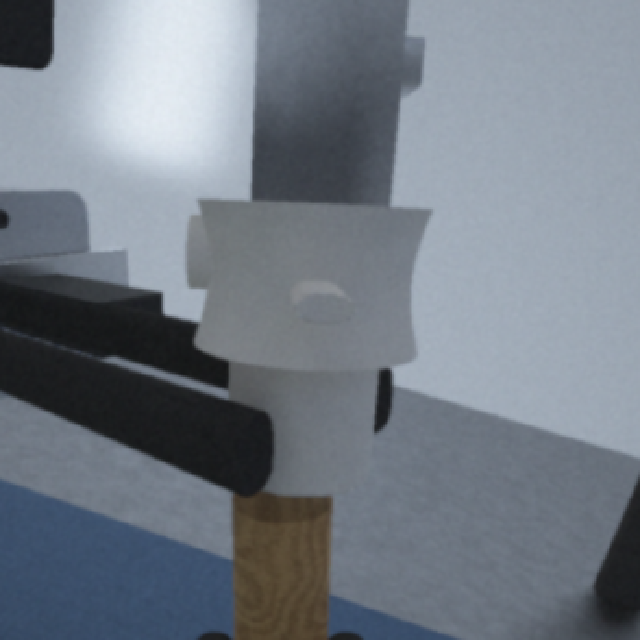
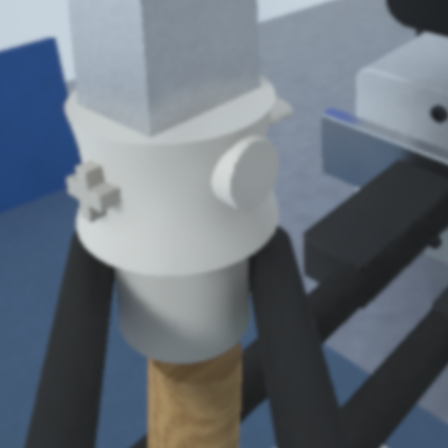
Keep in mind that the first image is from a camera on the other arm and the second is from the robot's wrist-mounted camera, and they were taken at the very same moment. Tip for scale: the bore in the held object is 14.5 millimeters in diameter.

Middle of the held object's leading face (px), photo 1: [297, 467]
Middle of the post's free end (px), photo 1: [282, 498]
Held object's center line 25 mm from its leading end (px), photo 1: [308, 289]
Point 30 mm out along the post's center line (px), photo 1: [284, 287]
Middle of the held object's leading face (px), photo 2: [184, 314]
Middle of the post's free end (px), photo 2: [194, 347]
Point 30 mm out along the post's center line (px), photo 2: [197, 166]
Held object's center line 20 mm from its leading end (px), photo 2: [176, 196]
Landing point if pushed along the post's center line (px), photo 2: [184, 340]
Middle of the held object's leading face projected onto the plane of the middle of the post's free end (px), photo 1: [297, 497]
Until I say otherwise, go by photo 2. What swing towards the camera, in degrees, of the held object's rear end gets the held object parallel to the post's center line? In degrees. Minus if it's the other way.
0
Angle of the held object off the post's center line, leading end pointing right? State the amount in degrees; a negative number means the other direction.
4
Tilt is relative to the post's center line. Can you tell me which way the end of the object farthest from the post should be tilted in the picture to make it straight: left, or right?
Right
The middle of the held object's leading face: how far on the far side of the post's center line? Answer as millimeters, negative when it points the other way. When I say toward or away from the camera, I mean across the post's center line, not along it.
1
